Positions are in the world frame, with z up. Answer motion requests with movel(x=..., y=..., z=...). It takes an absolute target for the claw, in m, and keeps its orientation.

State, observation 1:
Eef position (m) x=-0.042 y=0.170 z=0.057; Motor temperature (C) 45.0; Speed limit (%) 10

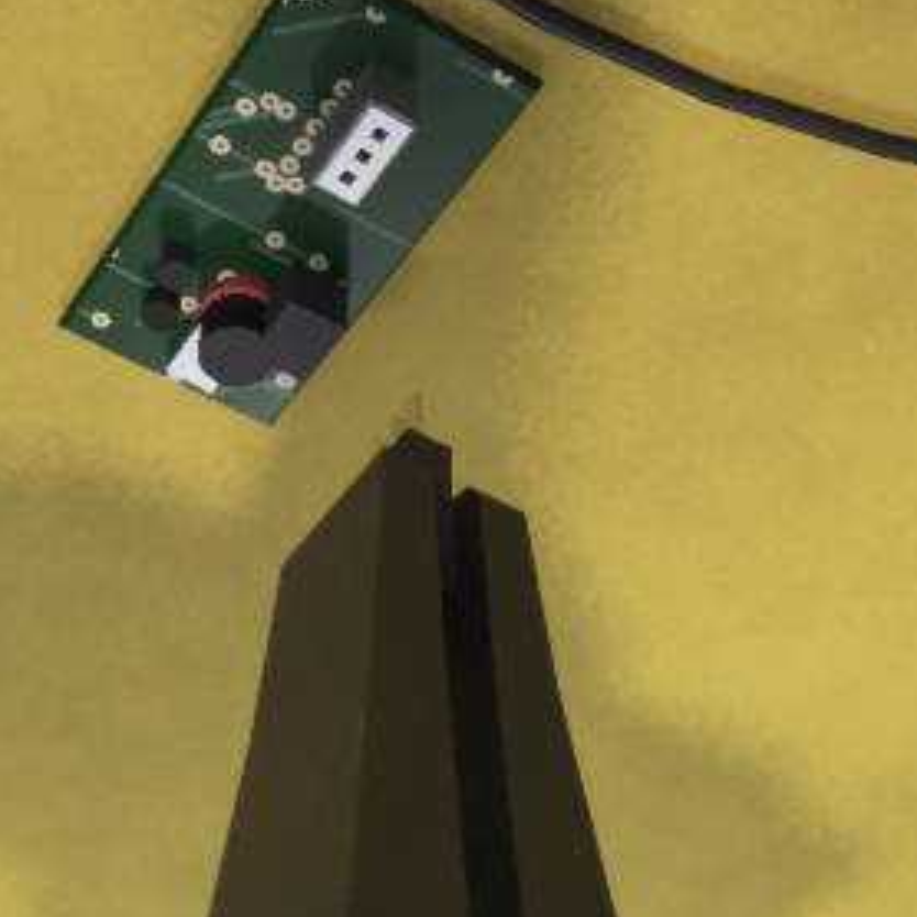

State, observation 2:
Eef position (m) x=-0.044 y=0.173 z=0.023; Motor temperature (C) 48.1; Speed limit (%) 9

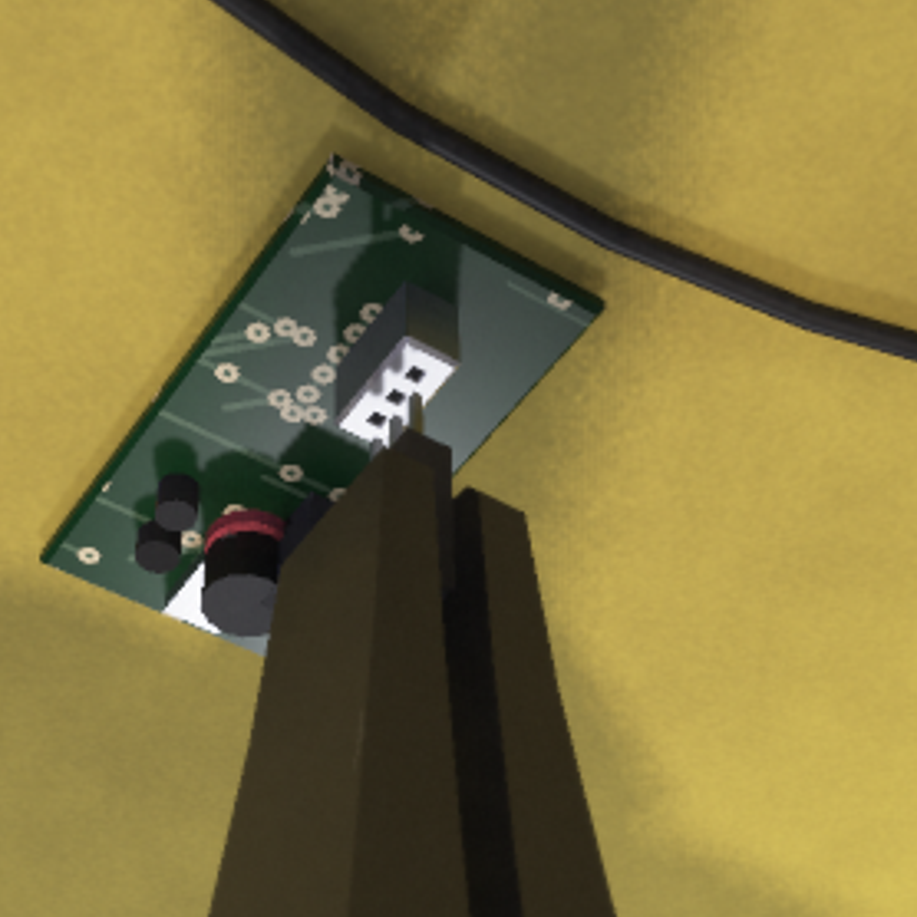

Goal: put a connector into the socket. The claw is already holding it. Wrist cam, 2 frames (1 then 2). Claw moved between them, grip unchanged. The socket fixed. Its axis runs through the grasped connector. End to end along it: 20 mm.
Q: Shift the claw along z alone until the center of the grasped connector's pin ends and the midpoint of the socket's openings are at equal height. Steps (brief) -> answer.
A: Now at x=-0.044 y=0.173 z=0.023
Move by x=0.000 y=0.000 z=-0.002
x: -0.044 + 0.000 = -0.044
y: 0.173 + 0.000 = 0.173
z: 0.023 - 0.002 = 0.021
=> movel(x=-0.044, y=0.173, z=0.021)
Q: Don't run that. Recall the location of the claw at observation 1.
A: x=-0.042 y=0.170 z=0.057
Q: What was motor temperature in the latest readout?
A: 48.1 C
